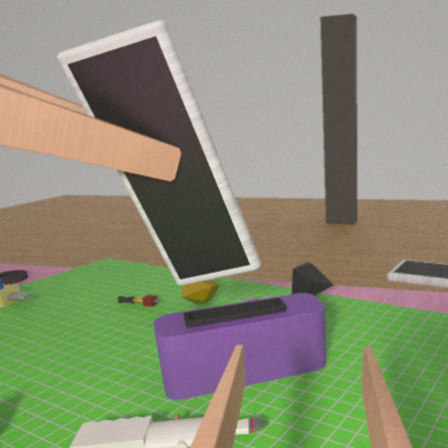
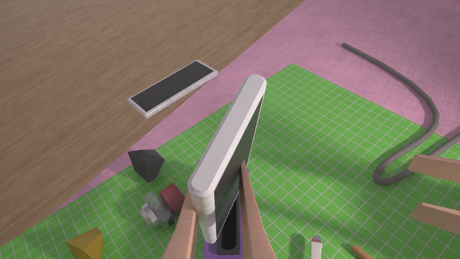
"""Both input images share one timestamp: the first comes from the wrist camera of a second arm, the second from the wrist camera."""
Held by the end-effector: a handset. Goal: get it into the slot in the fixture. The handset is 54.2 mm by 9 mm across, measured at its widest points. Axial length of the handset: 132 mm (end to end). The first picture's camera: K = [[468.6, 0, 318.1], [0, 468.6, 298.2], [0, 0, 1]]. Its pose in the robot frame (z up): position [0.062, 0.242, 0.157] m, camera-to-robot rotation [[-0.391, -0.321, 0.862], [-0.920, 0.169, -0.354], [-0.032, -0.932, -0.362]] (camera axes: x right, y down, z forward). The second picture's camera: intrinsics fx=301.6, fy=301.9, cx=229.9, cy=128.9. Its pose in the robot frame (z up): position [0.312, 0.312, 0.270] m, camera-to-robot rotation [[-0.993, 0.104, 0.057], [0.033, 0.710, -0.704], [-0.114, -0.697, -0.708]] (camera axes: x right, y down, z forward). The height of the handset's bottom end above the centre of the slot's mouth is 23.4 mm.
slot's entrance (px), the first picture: (235, 309)
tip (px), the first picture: (219, 275)
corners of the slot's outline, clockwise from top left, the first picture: (187, 313), (276, 298), (282, 305), (189, 320)
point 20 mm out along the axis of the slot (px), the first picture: (232, 279)
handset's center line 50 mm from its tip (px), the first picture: (185, 200)
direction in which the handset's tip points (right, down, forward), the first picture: [0.26, 0.79, 0.56]
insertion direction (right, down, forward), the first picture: [0.03, 0.93, 0.36]
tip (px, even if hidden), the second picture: (224, 208)
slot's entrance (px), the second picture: (228, 214)
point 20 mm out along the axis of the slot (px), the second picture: (225, 202)
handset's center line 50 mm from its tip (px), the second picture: (226, 189)
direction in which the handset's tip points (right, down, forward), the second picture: [-0.03, 0.46, 0.89]
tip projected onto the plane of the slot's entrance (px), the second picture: (228, 223)
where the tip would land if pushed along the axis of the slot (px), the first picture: (223, 310)

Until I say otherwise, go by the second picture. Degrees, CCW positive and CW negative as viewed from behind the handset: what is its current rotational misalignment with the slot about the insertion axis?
-25°

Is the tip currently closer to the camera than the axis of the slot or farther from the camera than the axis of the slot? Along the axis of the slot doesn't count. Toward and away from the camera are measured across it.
closer

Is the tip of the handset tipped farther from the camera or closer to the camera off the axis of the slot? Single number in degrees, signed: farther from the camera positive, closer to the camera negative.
19

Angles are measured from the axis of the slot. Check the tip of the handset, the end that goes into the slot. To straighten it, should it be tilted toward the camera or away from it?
Toward the camera

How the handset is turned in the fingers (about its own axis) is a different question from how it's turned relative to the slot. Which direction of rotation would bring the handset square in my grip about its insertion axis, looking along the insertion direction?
Counterclockwise

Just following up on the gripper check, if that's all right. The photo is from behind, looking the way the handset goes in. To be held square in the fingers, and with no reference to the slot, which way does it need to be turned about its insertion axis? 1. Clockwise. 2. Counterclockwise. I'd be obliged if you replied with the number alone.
2

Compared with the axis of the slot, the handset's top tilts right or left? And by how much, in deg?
right, 4°

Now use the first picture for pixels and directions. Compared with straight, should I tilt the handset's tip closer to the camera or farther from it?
Closer to the camera.

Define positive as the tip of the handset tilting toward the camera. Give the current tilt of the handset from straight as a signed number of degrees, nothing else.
-11
